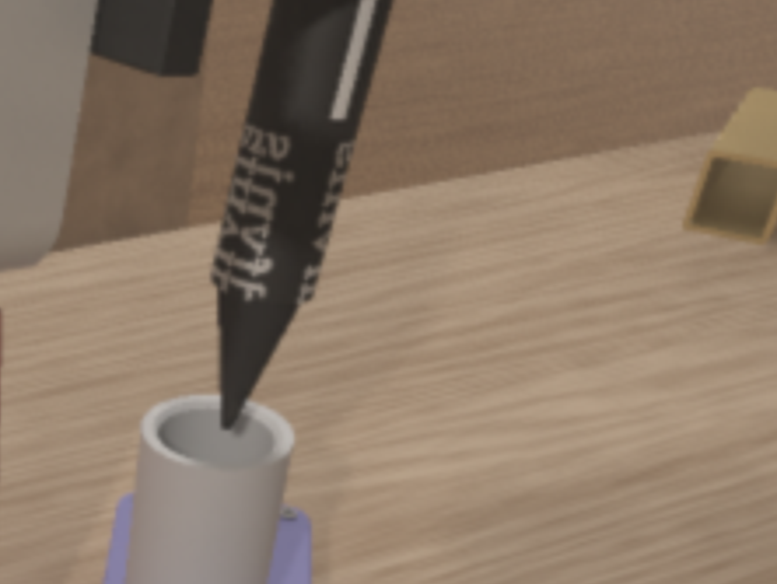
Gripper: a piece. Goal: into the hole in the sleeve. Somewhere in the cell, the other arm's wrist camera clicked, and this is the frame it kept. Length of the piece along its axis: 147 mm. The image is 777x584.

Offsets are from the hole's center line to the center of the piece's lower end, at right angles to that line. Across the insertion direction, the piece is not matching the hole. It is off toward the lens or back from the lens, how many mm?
Toward the lens, 3 mm.
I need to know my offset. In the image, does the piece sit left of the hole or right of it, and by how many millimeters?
Right of it, 2 mm
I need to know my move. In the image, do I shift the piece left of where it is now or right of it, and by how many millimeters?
Left of it, 2 mm
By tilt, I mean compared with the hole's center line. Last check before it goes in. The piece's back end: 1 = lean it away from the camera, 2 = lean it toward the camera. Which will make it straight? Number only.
2
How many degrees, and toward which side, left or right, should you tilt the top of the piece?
5.2 degrees, left
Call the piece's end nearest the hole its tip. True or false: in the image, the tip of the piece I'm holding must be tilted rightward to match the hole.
True
